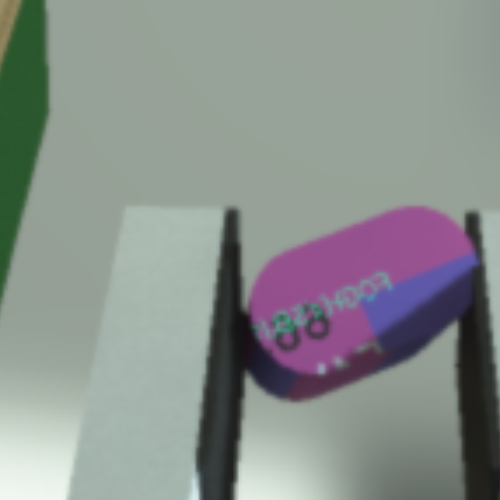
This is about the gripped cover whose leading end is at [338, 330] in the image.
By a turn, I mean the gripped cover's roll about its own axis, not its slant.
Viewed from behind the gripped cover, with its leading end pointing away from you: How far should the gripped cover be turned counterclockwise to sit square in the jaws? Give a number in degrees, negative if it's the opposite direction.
-24
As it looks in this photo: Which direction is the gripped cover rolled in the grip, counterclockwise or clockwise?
Counterclockwise
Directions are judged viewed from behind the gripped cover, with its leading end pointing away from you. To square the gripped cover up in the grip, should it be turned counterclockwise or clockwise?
Clockwise
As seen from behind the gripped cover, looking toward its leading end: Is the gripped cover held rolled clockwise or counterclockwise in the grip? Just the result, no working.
Counterclockwise
